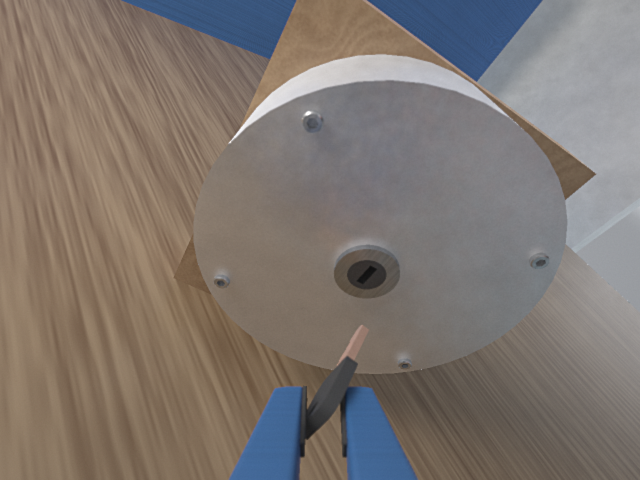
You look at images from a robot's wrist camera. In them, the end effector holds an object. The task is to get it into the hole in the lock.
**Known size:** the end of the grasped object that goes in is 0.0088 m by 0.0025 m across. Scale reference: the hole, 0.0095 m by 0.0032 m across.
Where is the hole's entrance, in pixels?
(366, 275)

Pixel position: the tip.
(362, 329)

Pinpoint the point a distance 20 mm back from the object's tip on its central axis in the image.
(340, 371)

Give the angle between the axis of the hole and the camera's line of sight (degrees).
42

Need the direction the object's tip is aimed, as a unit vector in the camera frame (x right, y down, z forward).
[0.40, -0.40, 0.82]

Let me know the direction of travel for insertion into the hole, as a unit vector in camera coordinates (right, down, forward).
[0.08, -0.60, 0.80]

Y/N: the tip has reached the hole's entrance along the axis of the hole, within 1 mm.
no

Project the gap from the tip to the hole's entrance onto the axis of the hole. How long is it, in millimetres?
22.1 mm

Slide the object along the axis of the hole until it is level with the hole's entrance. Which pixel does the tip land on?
(361, 284)

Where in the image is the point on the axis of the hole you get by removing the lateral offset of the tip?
(368, 320)

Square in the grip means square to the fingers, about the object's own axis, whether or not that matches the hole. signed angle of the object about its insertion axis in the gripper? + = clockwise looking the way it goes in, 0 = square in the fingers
+28°

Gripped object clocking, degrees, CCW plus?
-28°

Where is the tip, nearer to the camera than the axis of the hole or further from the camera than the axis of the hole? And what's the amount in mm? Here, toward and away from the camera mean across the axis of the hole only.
4.7 mm further

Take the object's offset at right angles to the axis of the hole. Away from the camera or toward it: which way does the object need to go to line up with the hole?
toward

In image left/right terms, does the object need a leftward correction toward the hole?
No

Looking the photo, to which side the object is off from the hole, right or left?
Left

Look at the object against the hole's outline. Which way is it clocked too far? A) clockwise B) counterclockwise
B

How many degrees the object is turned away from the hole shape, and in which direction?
5° counterclockwise

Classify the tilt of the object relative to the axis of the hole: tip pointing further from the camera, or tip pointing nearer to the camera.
further

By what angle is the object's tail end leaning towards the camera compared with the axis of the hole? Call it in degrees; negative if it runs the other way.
12

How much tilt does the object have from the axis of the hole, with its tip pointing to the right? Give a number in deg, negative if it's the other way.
18
